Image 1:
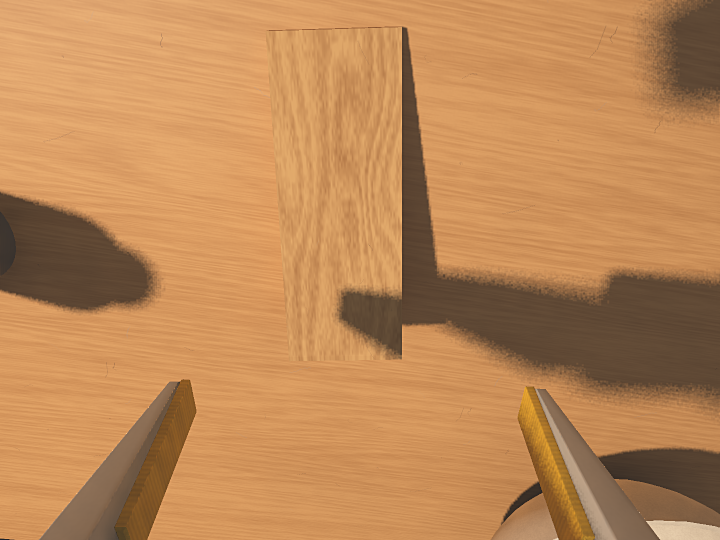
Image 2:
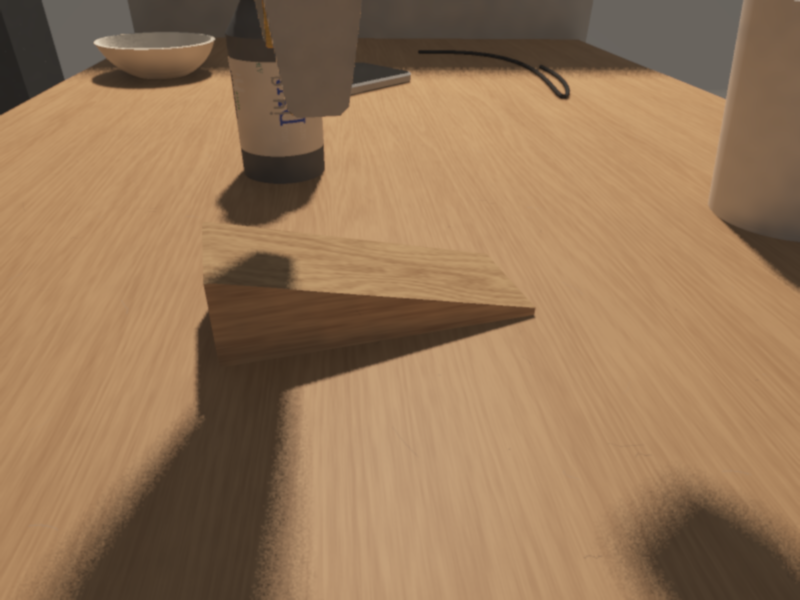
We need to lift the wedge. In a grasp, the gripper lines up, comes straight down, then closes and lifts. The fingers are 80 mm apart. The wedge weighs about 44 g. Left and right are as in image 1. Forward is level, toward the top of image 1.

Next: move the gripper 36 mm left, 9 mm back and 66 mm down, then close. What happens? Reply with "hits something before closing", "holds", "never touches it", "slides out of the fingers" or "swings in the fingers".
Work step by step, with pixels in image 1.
Open fingertips: [154, 281] and [371, 286]
Their height above the table: 14 mm
Way in: a finger hits the wedge at [375, 314].
Answer: hits something before closing
